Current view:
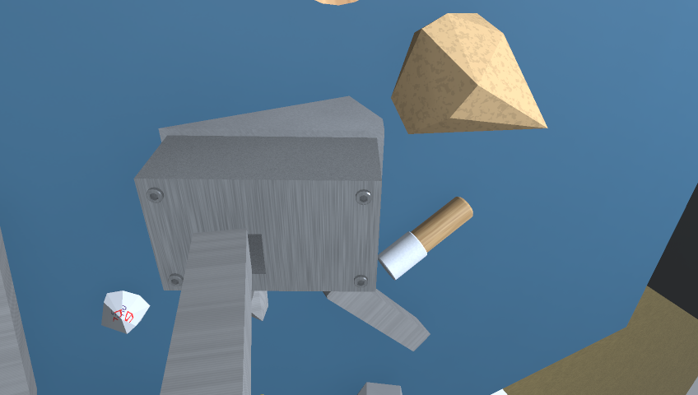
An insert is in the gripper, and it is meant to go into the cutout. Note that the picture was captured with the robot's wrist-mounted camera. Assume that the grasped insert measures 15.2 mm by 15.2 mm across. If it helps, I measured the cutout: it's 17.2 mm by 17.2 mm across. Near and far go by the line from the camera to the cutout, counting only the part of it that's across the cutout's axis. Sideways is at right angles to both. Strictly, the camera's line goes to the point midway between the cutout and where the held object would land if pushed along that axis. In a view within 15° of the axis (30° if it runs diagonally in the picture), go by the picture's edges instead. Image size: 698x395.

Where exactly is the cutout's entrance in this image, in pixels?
(238, 254)
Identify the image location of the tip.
(223, 250)
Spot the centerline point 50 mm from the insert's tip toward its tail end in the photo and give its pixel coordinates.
(210, 388)
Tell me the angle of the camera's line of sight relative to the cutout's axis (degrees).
41°
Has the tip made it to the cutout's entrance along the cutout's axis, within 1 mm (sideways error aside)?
No
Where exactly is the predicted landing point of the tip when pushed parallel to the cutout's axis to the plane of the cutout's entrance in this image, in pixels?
(232, 224)
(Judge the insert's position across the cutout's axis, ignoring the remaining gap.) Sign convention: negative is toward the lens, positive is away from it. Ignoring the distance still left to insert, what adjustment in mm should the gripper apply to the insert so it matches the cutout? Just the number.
11.6
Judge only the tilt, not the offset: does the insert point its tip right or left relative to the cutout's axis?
Left
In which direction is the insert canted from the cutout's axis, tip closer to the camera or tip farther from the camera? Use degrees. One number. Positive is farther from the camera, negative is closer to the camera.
+7
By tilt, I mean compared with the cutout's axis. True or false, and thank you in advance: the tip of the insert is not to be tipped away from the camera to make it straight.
True
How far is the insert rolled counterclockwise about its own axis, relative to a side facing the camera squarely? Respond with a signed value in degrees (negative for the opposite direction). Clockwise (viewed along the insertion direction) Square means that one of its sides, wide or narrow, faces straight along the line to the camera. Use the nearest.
+11
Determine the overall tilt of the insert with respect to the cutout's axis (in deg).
10°
